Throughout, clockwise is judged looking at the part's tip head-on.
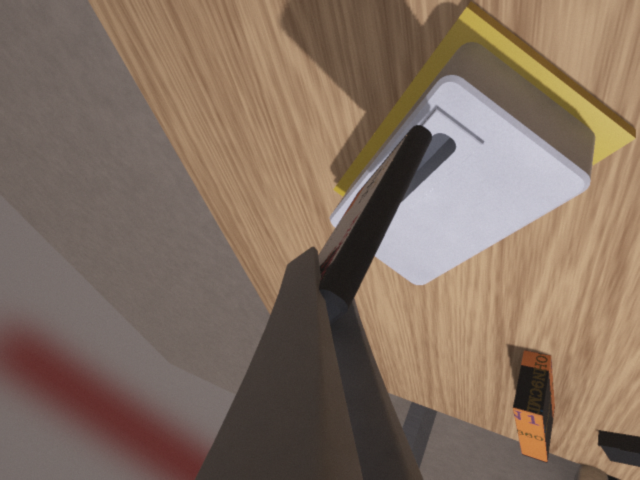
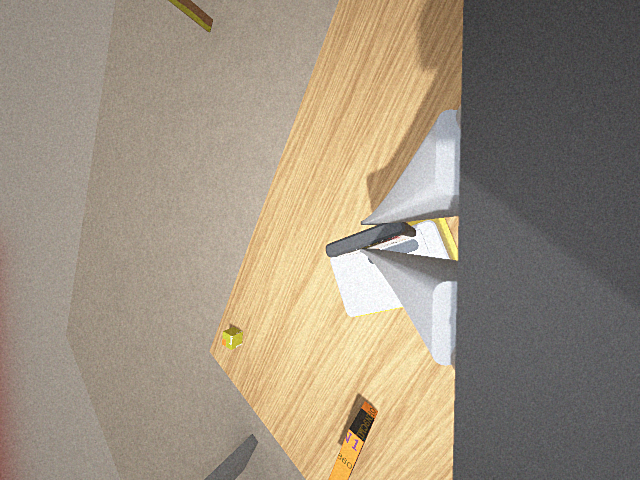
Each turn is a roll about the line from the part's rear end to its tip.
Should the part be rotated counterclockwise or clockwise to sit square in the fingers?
counterclockwise

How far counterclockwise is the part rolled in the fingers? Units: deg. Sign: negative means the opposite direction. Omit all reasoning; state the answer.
-21
